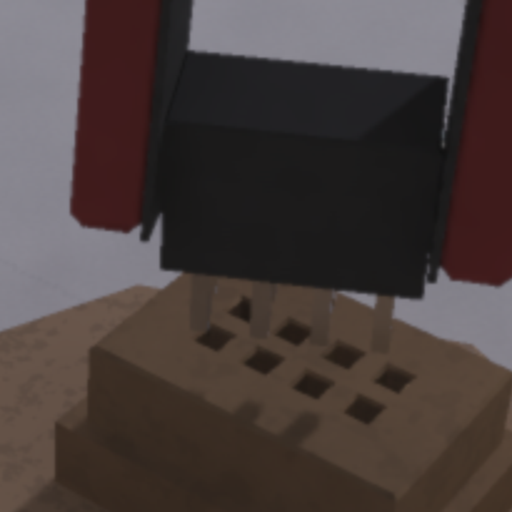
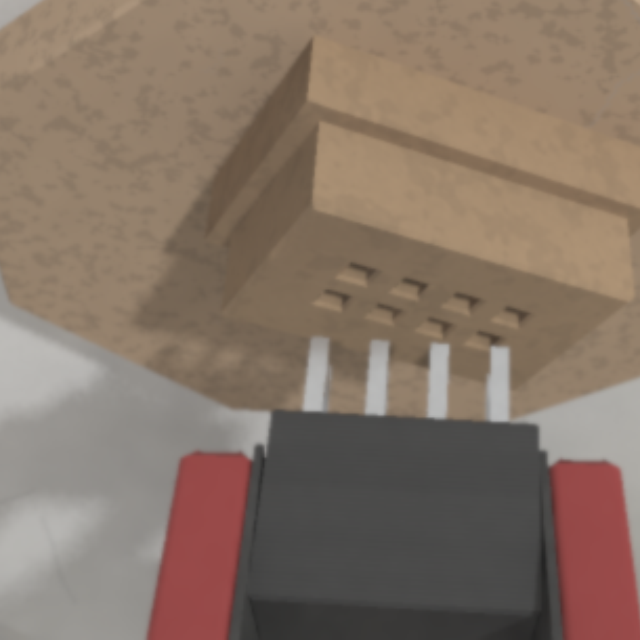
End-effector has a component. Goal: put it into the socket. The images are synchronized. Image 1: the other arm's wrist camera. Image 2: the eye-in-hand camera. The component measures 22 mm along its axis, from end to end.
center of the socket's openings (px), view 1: (302, 357)
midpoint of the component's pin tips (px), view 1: (292, 317)
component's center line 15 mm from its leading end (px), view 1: (303, 171)
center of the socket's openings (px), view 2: (424, 309)
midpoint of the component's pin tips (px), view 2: (409, 359)
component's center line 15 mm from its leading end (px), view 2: (399, 536)
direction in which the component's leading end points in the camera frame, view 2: [0.05, -0.75, 0.66]
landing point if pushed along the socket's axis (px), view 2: (410, 312)
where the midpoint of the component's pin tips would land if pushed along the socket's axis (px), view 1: (288, 359)
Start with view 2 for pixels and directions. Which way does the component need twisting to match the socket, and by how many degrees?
Clockwise, 26°
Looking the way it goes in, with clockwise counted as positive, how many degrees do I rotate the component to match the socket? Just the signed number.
+26
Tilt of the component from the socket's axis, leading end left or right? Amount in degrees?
2 degrees right
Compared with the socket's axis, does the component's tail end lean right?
no
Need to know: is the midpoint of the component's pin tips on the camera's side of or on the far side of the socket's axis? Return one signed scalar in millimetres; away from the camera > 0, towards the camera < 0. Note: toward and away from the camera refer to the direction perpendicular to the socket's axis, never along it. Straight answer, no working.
0.6
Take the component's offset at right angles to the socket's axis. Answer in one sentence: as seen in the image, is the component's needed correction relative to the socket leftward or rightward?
Its needed correction is rightward.
